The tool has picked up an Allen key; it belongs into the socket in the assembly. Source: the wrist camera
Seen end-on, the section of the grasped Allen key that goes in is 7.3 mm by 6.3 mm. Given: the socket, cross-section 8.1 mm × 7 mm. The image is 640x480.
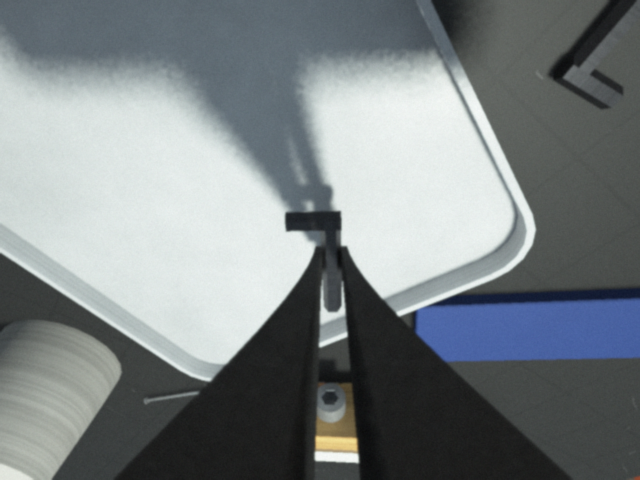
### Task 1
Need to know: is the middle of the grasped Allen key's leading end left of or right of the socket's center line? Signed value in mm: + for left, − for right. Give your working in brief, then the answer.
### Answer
Leading end at (332, 307), socket at (329, 397)
Gap along the axis ≈ 59.1 mm
Pushed straight in, it lands at (334, 389)
Its miss has a component of 5.3 px right
Scale that way ≈ 2.06 px/mm
Offset = 5.3 / 2.06 = 2.6 mm
Answer: -2.6
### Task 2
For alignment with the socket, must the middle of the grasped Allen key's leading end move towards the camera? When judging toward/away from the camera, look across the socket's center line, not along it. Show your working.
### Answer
Leading end at (332, 307), socket at (329, 397)
Gap along the axis ≈ 59.1 mm
Pushed straight in, it lands at (334, 389)
Its miss has a component of 8.2 px away from the camera
Scale that way ≈ 1.91 px/mm
Offset = 8.2 / 1.91 = 4.3 mm
Answer: yes
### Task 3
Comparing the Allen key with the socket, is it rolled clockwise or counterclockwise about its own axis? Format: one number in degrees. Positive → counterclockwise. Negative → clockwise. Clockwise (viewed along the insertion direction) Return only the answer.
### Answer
3
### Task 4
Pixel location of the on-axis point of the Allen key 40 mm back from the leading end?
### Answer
(330, 225)
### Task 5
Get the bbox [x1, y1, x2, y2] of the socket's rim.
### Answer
[322, 390, 337, 404]
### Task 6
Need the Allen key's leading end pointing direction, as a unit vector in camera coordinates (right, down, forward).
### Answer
[0.04, 0.78, 0.62]
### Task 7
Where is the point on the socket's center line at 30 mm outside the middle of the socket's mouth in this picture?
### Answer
(328, 360)
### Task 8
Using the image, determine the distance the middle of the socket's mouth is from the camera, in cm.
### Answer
20.1 cm
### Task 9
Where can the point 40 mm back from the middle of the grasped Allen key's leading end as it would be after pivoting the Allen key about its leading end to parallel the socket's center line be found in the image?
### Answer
(330, 225)
